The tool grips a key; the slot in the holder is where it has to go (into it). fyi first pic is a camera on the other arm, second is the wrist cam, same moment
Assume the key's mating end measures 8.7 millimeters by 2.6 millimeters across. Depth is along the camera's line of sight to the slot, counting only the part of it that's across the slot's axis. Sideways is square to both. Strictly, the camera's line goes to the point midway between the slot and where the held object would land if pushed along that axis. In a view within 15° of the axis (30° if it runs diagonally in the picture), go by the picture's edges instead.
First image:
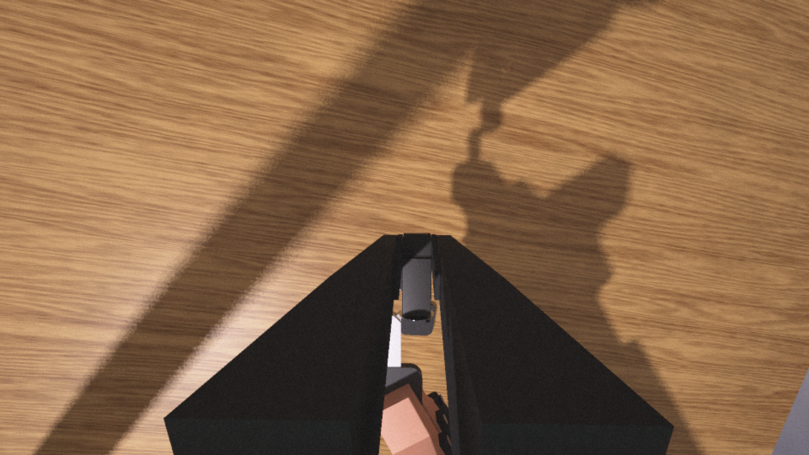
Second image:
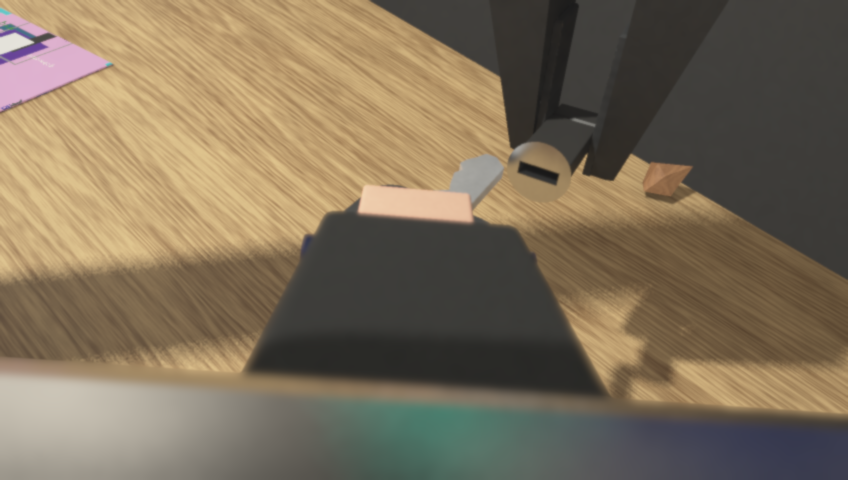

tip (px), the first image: (390, 314)
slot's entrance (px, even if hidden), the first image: (416, 313)
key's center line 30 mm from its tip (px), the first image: (390, 380)
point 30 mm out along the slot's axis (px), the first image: (416, 379)
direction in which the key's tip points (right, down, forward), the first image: [0.00, -0.99, -0.17]
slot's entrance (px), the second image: (538, 173)
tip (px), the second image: (490, 160)
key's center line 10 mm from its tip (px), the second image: (471, 180)
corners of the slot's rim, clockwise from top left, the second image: (519, 160), (559, 173), (556, 186), (517, 172)
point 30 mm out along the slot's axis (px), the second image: (480, 246)
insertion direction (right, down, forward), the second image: [0.50, -0.53, 0.69]
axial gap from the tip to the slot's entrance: 1 mm
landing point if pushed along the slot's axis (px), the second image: (492, 159)
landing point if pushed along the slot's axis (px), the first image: (390, 312)
